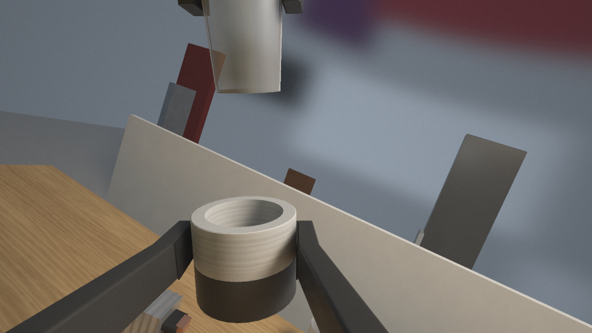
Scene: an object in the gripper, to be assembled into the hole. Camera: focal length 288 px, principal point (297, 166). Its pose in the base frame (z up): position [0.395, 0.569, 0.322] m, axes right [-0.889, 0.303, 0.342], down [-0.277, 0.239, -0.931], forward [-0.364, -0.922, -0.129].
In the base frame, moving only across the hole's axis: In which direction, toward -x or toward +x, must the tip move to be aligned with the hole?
+x
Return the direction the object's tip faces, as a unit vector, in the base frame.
[-0.39, -0.05, -0.92]
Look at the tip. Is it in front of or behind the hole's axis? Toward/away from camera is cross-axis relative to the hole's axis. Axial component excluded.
behind
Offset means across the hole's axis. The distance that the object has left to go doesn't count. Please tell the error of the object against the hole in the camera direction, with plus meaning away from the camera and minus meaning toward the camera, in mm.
+17.7 mm
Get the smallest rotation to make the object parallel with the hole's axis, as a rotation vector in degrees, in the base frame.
[5, -3, -2]
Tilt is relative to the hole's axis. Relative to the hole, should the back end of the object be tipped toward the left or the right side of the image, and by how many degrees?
Toward the right side, 2 degrees
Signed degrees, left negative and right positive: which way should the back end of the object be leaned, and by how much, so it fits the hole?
+2°
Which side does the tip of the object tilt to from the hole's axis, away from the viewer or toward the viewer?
away
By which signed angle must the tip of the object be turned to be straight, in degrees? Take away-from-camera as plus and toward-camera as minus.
-6°
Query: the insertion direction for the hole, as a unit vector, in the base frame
[-0.34, 0.05, -0.94]
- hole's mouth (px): (244, 211)
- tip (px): (248, 91)
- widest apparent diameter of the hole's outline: 79 px
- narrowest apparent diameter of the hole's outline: 27 px
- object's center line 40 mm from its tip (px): (243, 11)
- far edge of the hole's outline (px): (244, 199)
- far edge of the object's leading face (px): (248, 90)
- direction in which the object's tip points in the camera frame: [0.02, 0.95, 0.30]
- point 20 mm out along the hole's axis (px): (243, 175)
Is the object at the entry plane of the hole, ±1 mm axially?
no
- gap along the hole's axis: 63.8 mm
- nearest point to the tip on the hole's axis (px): (240, 89)
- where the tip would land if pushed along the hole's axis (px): (252, 200)
